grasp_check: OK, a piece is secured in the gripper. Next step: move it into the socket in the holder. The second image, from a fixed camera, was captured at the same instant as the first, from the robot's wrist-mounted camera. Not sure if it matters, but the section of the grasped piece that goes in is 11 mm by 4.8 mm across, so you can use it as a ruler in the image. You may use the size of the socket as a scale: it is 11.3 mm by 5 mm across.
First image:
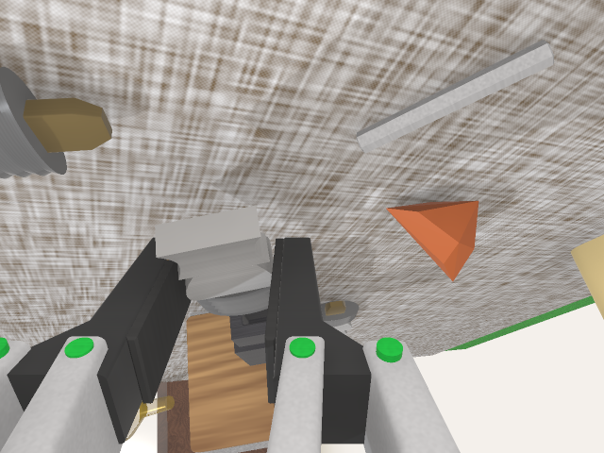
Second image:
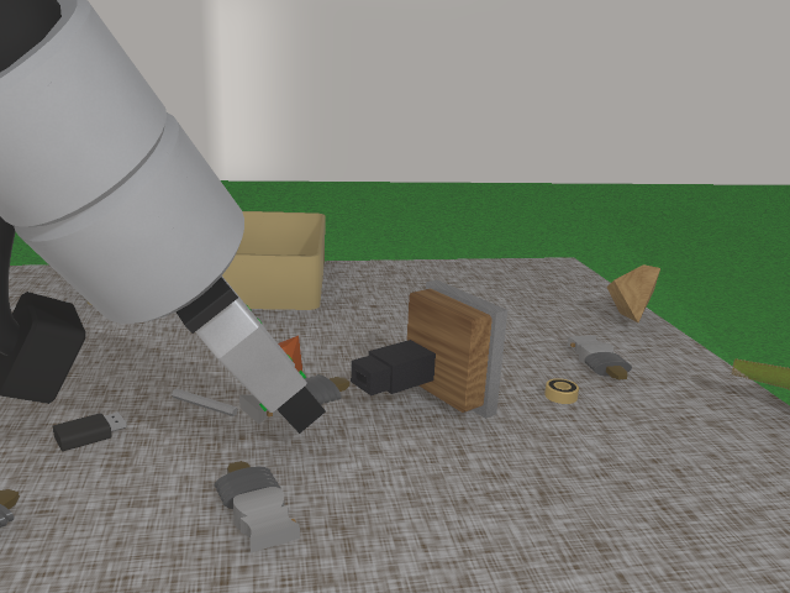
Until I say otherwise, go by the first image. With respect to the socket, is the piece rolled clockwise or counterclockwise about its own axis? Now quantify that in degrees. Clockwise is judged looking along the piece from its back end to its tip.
2° counterclockwise

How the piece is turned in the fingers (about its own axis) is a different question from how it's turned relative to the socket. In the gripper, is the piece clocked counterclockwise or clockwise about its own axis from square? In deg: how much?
11° counterclockwise
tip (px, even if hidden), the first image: [254, 307]
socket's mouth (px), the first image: [257, 315]
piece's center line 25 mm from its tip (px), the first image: [240, 285]
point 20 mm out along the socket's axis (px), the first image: [246, 299]
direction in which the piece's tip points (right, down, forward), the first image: [0.06, 0.44, 0.89]
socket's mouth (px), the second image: [360, 378]
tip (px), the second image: [346, 381]
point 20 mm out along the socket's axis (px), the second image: [331, 386]
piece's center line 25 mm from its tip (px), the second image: [309, 392]
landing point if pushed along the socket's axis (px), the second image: [360, 377]
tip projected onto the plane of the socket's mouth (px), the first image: [258, 314]

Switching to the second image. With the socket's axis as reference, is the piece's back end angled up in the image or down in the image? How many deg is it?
1° up

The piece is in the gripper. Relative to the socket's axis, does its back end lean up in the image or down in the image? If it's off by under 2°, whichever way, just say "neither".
neither
